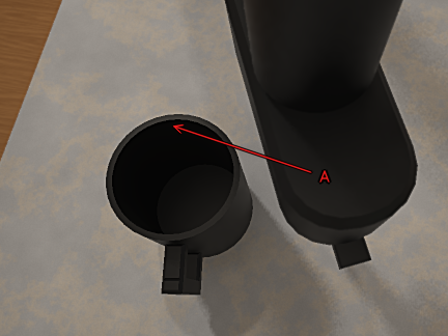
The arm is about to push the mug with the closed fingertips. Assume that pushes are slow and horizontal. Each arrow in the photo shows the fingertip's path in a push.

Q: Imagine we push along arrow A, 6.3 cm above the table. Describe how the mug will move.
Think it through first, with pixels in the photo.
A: The push goes from [310, 172] to [174, 126].
In the photo, it goes mostly left.
The center of mass is at [192, 204]. Projected to the push's height, it's at [180, 192].
The push's line passes above the center of mass.
Pushing left, above the center of mass, turns it counterclockwise.
Answer: It slides, and turns counterclockwise by about 35° (seen from above).
